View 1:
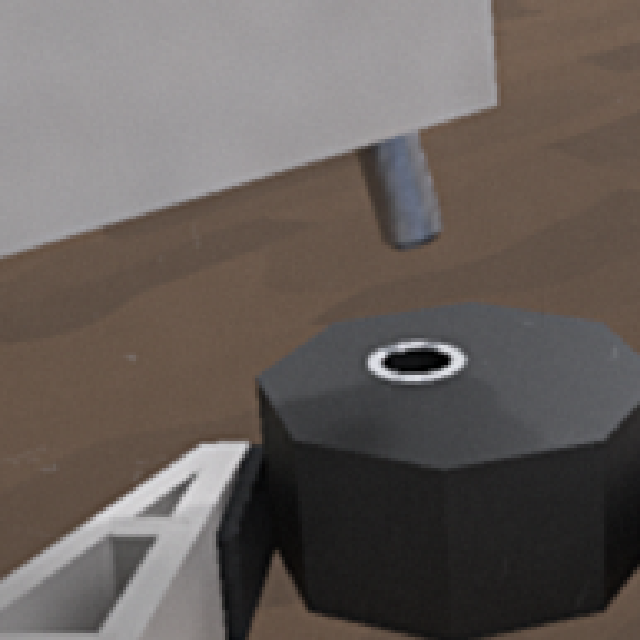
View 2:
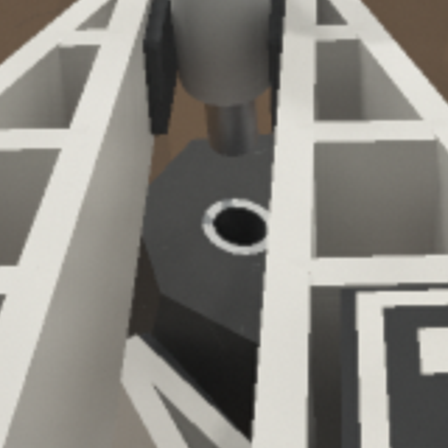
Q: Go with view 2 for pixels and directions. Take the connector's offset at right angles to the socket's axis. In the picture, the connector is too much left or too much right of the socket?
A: Too much left
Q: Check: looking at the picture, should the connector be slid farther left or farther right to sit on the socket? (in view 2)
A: Farther right
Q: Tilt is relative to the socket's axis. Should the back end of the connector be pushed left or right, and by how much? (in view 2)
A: Right, 12.3°
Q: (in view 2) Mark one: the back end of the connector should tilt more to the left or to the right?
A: right
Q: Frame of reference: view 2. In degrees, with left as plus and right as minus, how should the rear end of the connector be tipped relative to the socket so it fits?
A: -12.3°
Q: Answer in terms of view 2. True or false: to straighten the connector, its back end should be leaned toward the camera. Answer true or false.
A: false
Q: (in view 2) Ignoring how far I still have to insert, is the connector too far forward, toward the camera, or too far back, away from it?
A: It's too far back.
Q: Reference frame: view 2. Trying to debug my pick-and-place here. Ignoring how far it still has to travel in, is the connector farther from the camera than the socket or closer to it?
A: Farther
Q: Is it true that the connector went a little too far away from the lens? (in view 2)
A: Yes
